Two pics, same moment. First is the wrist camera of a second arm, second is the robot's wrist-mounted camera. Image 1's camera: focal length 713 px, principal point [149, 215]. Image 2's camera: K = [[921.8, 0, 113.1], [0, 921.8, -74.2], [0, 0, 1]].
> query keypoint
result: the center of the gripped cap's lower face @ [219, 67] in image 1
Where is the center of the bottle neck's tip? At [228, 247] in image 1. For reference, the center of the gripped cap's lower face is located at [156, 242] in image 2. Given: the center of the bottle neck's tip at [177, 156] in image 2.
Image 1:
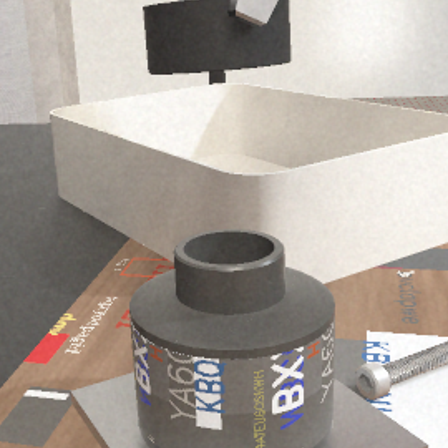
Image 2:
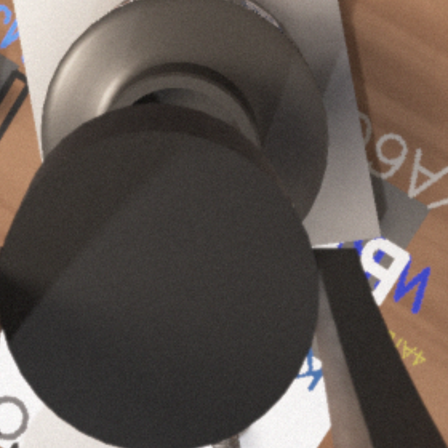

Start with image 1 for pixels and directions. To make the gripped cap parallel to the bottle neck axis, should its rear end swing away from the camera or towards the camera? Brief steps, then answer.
If it were straight, the gripped cap would be seen about 83° from end-on
It's seen about 87° from end-on
Its rear end leans 87 - 83 = 4° away from the camera, so its leading end points towards the camera
Answer: towards
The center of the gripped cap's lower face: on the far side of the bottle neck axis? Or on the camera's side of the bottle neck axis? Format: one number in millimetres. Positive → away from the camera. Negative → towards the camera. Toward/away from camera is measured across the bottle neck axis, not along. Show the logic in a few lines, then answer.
Image 1: leading end at [219, 67], bottle neck at [228, 247]
Image 2: leading end at [156, 242], bottle neck at [177, 156]
Let g be the gap along the axis, d the offset away from image 1's camera, and s the offset to the right in image 1
s ≈ -1.2 mm
In image 1 it looks 51.5 mm out along the axis: 0.93 g + 0.36 d = 51.5
In image 2 it looks -0.3 mm across the axis (right is positive): 0.99 d - 0.13 s = -0.3
Solving: g = 55.6 mm, d = -0.5 mm
Answer: -0.5
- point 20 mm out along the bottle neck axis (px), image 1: [226, 185]
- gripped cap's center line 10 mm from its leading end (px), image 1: [216, 31]
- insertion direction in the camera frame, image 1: [0.06, 0.95, 0.32]
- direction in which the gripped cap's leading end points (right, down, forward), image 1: [0.09, 0.97, 0.24]
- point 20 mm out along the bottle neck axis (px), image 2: [171, 183]
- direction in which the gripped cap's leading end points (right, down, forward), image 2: [0.04, 0.00, 1.00]
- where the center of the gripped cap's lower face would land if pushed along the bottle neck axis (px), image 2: [177, 150]
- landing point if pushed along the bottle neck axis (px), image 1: [225, 247]
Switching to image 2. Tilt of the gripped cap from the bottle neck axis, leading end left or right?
left
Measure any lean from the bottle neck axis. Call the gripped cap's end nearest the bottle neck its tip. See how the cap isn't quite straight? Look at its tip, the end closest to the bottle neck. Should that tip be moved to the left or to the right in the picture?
Right
